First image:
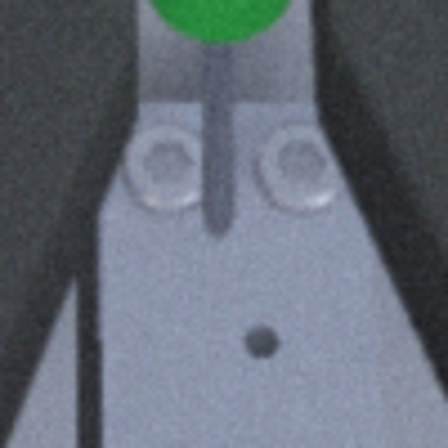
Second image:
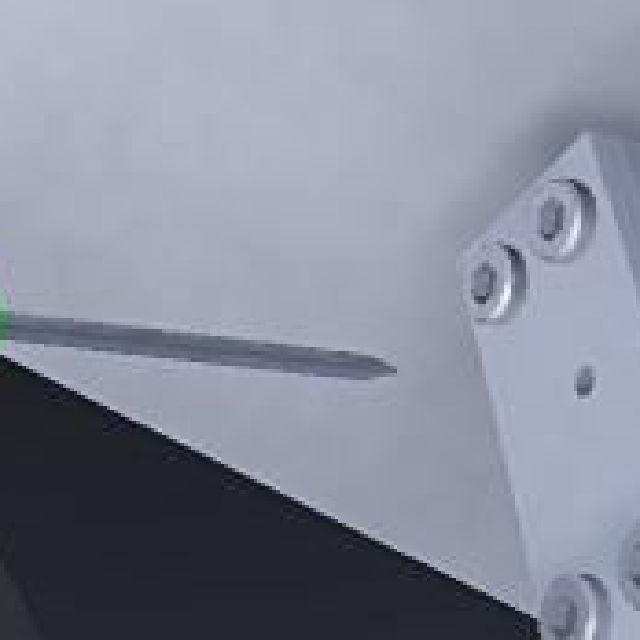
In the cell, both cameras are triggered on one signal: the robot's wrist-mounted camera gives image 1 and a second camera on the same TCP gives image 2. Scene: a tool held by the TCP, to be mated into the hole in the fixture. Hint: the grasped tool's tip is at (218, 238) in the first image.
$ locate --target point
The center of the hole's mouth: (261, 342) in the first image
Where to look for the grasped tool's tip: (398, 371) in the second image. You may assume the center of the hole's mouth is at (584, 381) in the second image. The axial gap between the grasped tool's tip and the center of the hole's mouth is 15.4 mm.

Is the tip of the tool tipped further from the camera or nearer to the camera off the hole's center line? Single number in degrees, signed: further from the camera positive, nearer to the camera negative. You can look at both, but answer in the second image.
-1

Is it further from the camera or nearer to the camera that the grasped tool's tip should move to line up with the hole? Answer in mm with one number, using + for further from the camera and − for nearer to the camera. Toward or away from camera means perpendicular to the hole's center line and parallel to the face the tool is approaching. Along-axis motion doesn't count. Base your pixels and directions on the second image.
-3

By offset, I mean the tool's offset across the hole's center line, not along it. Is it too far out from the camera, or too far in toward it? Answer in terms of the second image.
Too far out from the camera, 3 mm.
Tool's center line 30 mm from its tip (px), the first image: (219, 19)
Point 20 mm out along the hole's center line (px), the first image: (276, 224)
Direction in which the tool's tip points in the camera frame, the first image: [0.05, 0.58, 0.81]
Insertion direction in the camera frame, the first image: [0.02, 0.58, 0.81]
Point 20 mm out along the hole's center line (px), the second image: (375, 352)
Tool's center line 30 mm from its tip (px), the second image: (30, 328)
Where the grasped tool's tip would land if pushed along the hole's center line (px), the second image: (555, 391)
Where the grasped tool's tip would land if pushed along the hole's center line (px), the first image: (211, 328)

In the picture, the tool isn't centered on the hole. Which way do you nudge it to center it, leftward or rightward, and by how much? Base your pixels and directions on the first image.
Rightward, 4 mm

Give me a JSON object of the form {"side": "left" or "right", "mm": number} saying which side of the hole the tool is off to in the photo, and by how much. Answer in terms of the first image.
{"side": "left", "mm": 4}
